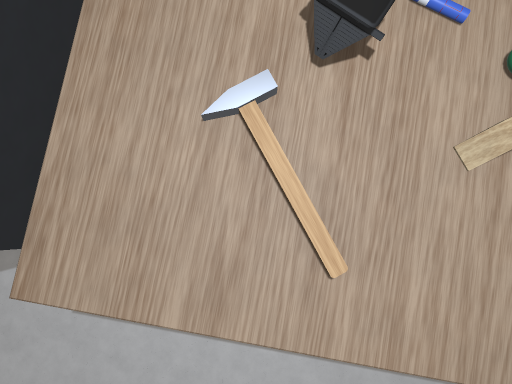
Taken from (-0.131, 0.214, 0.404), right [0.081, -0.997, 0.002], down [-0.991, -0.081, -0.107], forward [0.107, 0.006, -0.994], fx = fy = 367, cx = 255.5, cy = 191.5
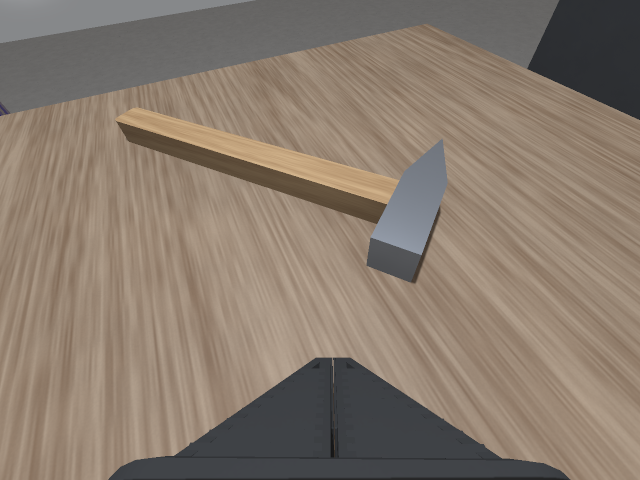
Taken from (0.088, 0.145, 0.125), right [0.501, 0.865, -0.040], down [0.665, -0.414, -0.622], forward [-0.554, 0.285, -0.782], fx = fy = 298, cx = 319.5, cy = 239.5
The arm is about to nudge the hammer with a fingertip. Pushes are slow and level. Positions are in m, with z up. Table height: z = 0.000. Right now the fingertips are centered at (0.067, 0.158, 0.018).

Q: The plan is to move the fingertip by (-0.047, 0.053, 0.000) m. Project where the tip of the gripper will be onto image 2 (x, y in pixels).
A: (376, 226)

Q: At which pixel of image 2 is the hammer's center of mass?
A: (384, 201)

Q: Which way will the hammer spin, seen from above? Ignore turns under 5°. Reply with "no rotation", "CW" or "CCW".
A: no rotation

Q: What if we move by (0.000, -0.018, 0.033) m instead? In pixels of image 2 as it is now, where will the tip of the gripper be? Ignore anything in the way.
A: (266, 387)
